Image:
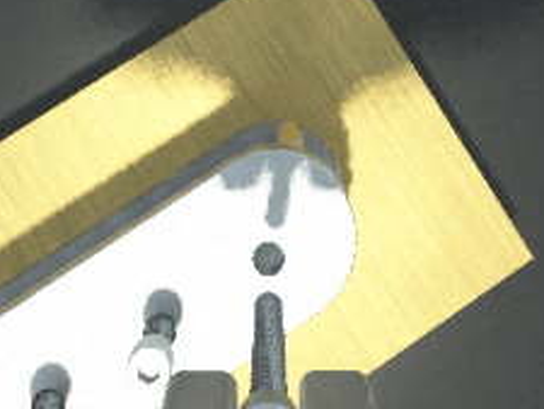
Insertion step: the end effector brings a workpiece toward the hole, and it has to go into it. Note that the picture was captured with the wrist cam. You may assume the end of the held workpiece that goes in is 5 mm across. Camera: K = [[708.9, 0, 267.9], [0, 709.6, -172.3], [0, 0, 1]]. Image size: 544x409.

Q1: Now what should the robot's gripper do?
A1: It's lined up and straight, so push it straight in.
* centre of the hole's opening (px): (268,259)
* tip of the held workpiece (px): (268,306)
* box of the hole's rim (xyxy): [251, 241, 285, 277]
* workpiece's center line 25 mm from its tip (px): (268,400)
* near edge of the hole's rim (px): (268,240)
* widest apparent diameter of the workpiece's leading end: 33 px
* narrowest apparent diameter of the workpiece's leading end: 29 px
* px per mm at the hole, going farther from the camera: 5.8
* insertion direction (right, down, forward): [0.00, 0.18, 0.98]
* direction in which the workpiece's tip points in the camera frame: [0.00, 0.18, 0.98]
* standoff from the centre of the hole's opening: 0.019 m
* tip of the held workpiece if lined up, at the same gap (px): (268,309)
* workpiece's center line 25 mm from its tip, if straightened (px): (268,402)
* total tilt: 0.3°
